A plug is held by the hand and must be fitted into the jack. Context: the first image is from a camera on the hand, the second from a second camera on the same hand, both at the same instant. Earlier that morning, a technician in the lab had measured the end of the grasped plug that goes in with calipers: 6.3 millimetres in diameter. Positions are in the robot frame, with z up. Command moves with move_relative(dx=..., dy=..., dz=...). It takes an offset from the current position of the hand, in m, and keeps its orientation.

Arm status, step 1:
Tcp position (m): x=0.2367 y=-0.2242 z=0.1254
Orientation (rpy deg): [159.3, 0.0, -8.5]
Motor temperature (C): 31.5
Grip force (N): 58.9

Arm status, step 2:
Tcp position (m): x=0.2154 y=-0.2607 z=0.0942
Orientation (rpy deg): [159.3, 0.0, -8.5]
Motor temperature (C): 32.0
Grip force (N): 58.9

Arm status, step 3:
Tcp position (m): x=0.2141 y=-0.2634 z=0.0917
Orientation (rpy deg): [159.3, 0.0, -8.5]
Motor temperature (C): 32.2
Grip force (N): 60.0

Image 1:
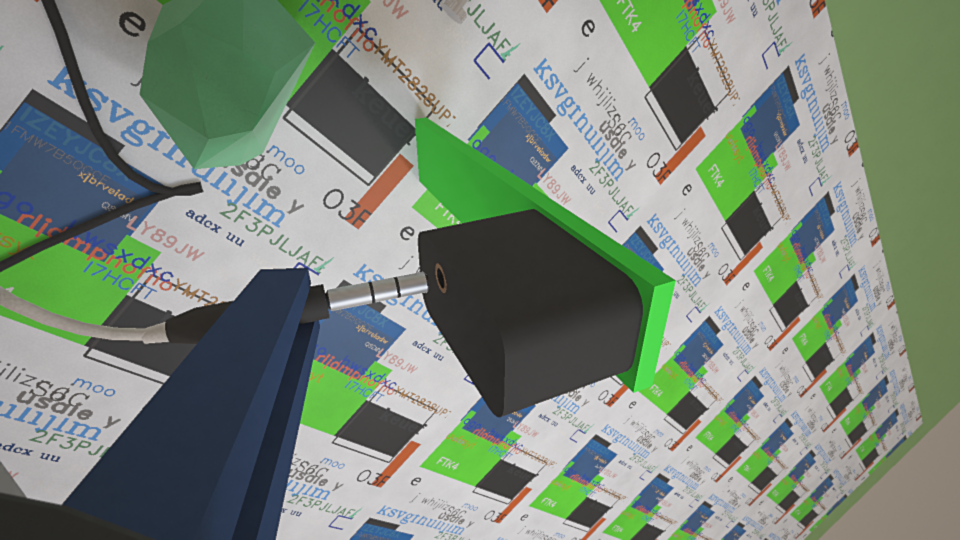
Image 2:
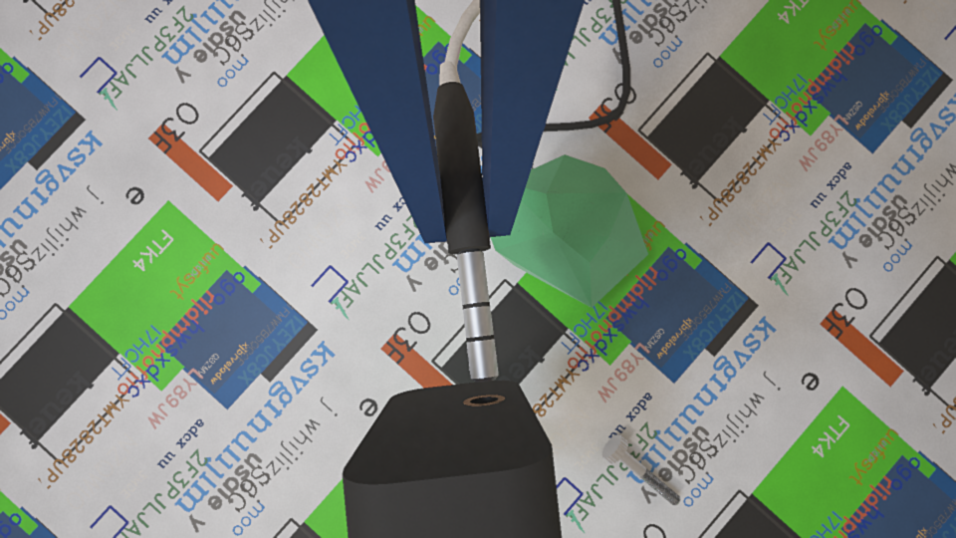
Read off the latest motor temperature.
32.2 C
